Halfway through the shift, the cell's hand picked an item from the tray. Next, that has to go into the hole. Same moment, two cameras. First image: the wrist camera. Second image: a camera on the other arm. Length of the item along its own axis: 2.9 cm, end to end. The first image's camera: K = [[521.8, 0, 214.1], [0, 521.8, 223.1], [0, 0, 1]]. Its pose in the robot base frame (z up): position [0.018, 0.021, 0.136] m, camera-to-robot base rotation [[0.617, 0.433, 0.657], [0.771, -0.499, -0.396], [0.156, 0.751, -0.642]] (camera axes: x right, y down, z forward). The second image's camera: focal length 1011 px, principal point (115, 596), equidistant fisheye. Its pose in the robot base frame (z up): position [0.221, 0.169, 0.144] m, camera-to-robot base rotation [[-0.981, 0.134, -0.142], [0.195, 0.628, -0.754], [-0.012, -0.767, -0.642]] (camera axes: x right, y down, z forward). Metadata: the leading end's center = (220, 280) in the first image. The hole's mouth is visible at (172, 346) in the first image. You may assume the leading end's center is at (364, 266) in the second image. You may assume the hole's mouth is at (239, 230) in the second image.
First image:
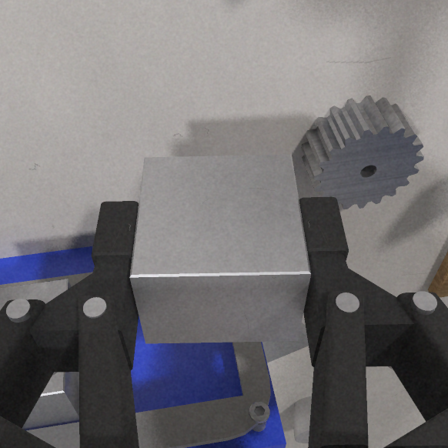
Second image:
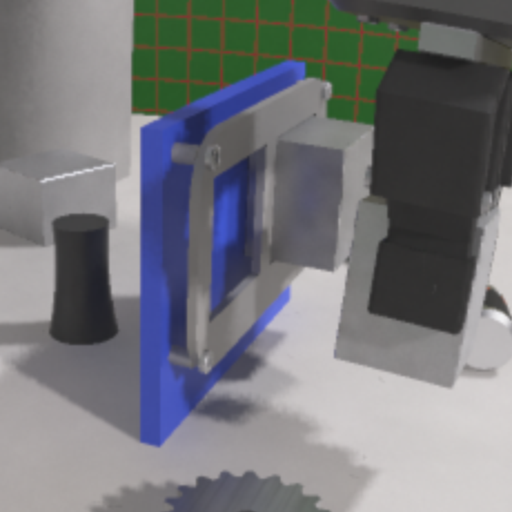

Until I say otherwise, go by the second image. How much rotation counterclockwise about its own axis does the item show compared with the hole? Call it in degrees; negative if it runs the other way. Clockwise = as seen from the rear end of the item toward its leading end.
-8
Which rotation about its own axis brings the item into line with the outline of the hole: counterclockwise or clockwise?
Counterclockwise
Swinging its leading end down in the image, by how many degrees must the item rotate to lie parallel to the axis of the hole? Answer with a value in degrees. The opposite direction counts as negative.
1
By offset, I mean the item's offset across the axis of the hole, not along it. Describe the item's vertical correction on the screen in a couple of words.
Move it up
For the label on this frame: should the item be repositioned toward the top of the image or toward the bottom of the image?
Top
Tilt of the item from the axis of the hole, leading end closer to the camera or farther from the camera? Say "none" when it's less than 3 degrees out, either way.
none
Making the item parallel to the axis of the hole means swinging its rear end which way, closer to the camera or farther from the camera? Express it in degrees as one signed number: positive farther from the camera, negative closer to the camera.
0
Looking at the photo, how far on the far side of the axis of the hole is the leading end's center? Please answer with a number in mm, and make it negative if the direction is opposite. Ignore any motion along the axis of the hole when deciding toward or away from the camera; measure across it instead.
-16
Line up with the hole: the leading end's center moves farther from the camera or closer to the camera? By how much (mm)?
Farther, 16 mm
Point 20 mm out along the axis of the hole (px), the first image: (167, 315)
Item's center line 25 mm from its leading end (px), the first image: (219, 219)
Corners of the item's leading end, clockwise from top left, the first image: (155, 230), (282, 227), (297, 341), (145, 344)
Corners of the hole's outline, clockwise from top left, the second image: (214, 177), (266, 143), (259, 274), (209, 323)
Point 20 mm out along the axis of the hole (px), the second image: (311, 242)
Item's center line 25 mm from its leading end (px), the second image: (464, 290)
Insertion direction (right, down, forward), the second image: [-0.90, -0.28, 0.35]
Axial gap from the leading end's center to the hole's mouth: 38 mm
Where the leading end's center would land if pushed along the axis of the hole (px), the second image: (218, 238)
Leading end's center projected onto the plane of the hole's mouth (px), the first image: (221, 346)
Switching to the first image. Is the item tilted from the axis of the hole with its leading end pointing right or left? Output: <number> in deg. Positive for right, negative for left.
0
